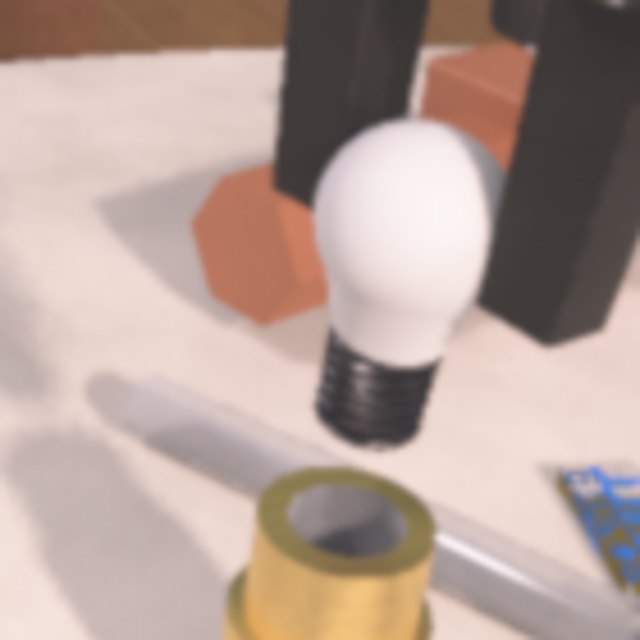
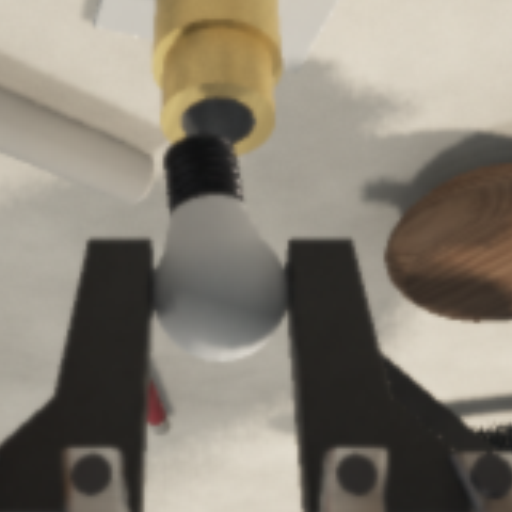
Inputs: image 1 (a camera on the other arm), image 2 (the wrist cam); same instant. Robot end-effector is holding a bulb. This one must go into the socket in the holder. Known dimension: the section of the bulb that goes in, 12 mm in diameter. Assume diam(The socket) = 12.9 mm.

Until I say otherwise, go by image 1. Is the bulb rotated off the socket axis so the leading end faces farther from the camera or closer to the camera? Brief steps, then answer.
If it were straight, the bulb would be seen about 58° from end-on
It's seen about 51° from end-on
Its rear end leans 58 - 51 = 7° closer to the camera, so its leading end points farther from the camera
Final answer: Farther
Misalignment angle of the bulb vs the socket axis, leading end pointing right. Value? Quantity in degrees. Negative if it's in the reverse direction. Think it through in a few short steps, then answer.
Leading end at (366, 416)
30 mm back along its center line: (429, 175)
If it were straight, that would be at (410, 154)
The difference has a component of 21.1 px right
At about 10.75 px/mm, that's 21.1 / 10.75 = 2.0 mm
Its rear end leans asin(2.0 / 30) = 4° that way, so its leading end points left
Final answer: -4
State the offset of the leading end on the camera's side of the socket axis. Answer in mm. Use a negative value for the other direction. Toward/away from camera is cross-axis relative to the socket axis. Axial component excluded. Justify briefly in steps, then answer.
Image 1: leading end at (366, 416), socket at (347, 519)
Image 2: leading end at (199, 154), socket at (217, 122)
Let g be the gap along the axis, d the offset away from image 1's camera, and s the offset to the right in image 1
s ≈ 0.0 mm
In image 1 it looks 11.1 mm out along the axis: 0.8 g + 0.6 d = 11.1
In image 2 it looks 5.0 mm out along the axis: 0.75 g - 0.51 d - 0.42 s = 5.0
Solving: g = 10.1 mm, d = 5.0 mm
Final answer: -5.0
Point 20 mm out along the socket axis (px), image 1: (376, 359)
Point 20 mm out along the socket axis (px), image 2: (219, 218)
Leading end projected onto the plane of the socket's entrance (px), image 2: (199, 107)
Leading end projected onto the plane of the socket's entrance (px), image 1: (352, 492)
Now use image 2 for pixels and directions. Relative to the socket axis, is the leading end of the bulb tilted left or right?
Left
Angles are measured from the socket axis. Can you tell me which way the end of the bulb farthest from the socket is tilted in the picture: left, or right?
Right
